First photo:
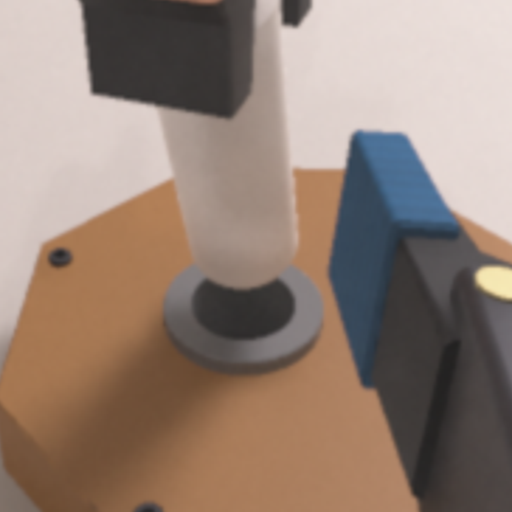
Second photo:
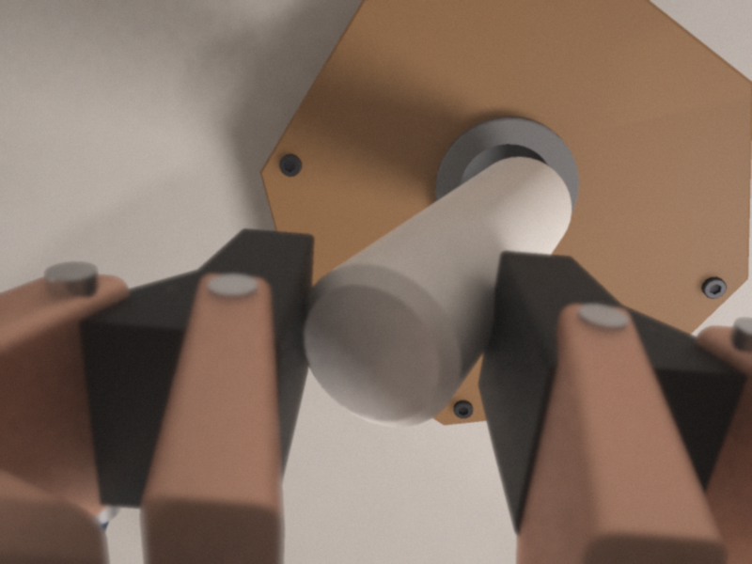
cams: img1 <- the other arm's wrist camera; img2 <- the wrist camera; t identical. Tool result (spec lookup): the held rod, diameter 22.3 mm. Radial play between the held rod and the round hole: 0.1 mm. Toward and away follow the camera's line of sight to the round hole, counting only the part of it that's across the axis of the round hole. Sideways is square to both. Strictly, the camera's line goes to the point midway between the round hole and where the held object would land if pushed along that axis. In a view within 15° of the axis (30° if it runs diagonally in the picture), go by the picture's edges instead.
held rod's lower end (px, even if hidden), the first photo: (244, 245)
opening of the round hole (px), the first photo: (243, 302)
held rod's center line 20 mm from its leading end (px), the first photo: (236, 191)
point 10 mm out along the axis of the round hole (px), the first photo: (243, 266)
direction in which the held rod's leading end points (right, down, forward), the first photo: [0.12, 0.62, 0.78]
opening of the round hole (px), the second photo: (506, 190)
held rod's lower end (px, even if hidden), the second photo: (521, 206)
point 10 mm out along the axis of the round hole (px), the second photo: (510, 202)
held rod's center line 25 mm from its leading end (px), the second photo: (488, 238)
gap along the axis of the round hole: 14.3 mm
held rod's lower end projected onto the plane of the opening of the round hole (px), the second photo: (514, 189)
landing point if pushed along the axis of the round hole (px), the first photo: (243, 296)
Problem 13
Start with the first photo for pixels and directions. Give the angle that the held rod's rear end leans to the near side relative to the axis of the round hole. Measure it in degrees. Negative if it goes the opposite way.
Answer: 20
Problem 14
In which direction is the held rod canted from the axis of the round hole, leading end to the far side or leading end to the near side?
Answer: far side
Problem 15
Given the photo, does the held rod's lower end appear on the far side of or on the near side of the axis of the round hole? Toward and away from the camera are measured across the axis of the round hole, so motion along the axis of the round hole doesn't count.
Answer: far side
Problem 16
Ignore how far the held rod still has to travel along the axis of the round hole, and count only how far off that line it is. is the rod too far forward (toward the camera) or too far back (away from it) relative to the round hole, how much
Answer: too far back, 1.9 mm
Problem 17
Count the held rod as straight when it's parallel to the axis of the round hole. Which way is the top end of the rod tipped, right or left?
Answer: It's tipped left.
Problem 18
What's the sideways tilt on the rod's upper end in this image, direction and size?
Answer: Left, 5°
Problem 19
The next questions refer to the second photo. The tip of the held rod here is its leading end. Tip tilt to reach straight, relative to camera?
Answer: 9° toward the camera.
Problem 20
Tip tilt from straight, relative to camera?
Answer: 9° away from the camera.
